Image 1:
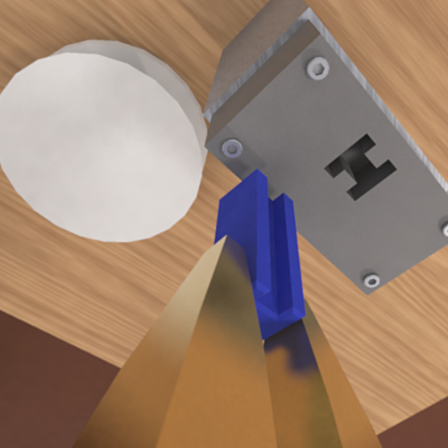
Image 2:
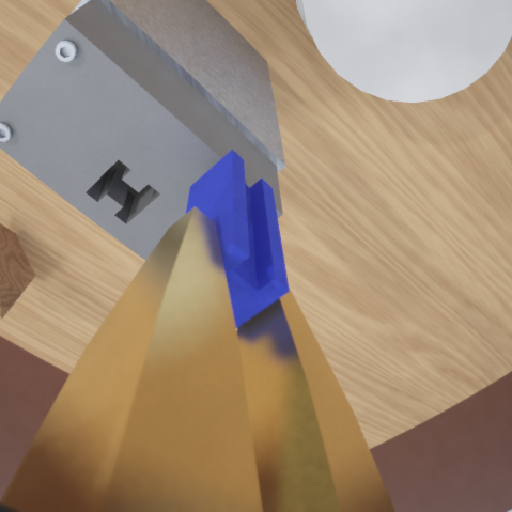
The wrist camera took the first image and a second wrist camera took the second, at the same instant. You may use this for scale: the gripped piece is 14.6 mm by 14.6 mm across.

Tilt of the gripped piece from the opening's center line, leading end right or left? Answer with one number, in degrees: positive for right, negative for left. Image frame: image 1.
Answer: 2
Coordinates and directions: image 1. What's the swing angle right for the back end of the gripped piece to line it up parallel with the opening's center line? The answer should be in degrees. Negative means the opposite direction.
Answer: 2
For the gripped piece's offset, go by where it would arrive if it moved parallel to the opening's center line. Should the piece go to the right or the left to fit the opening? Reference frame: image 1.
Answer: It should go to the right.
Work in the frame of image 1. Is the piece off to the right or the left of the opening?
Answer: It's off to the left.
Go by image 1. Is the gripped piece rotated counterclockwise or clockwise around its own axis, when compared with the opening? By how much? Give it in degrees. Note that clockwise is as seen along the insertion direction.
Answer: 0°
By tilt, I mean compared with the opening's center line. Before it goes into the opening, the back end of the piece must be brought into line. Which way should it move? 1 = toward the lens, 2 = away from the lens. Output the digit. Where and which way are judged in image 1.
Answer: 1
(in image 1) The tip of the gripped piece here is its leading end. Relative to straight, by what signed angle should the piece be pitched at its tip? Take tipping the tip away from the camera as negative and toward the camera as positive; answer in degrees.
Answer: -6°
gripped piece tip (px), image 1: [256, 198]
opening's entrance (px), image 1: [360, 168]
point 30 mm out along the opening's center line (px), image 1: [389, 225]
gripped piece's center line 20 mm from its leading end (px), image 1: [256, 245]
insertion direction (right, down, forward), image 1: [-0.02, -0.56, 0.83]
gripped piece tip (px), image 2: [231, 185]
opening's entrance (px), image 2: [122, 193]
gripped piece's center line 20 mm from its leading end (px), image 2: [231, 227]
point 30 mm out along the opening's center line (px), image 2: [97, 267]
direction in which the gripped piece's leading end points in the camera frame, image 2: [-0.01, -0.48, 0.88]
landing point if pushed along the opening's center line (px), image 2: [231, 173]
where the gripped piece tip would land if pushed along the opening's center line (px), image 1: [256, 188]
